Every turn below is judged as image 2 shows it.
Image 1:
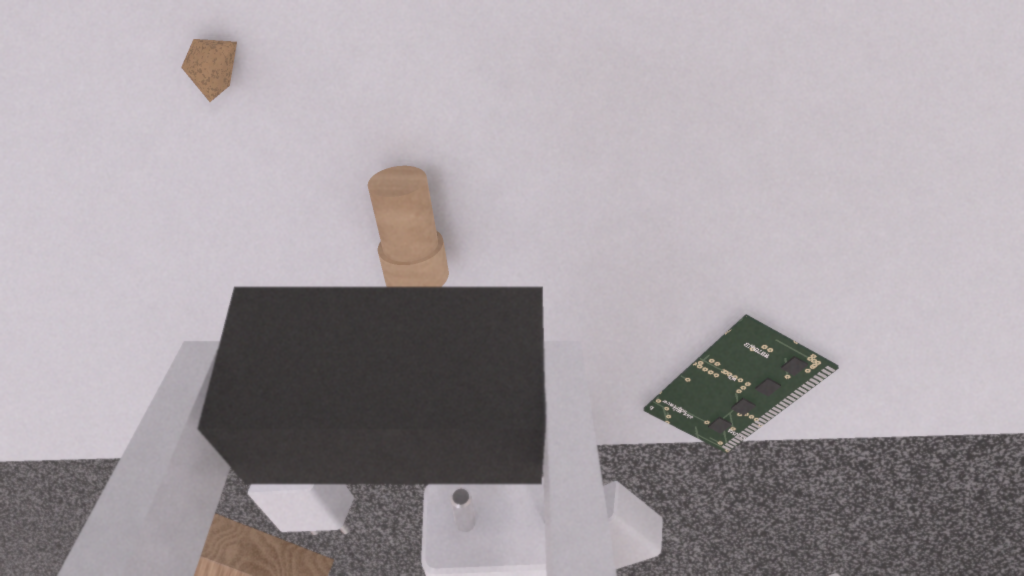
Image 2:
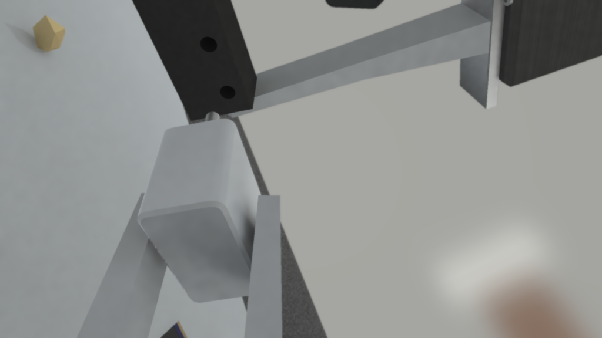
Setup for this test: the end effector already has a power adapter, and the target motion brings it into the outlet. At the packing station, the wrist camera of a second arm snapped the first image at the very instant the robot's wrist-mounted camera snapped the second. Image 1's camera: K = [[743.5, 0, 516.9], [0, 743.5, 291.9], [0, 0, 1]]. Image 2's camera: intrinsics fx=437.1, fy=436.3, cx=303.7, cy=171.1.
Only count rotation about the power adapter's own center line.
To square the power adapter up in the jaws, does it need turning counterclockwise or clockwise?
clockwise
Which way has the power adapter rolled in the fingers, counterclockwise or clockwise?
counterclockwise
